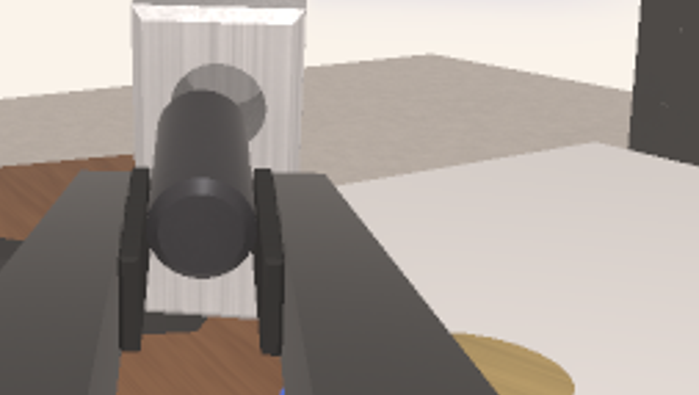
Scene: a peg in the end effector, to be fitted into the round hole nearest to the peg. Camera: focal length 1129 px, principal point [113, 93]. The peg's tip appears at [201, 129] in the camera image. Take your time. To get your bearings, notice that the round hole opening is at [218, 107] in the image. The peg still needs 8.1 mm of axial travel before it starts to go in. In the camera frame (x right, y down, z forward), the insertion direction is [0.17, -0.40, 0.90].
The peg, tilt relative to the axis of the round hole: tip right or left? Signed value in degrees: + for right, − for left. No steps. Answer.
-4
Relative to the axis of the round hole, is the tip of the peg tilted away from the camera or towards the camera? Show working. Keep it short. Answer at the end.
Tip at [201, 129]
30 mm back along its center line: [201, 211]
If it were straight, that would be at [178, 229]
The difference has a component of 21.1 px towards the camera
At about 6.79 px/mm, that's 21.1 / 6.79 = 3.1 mm
Its tail end leans asin(3.1 / 30) = 6° that way, so its tip points away from the camera
Final answer: away
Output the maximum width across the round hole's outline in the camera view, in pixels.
96 px
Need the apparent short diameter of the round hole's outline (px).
86 px
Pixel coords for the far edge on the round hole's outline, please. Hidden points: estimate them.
[208, 149]
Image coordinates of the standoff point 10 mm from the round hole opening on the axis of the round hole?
[212, 135]
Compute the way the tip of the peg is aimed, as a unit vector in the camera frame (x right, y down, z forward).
[0.08, -0.32, 0.94]
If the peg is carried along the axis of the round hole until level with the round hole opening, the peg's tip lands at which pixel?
[206, 107]
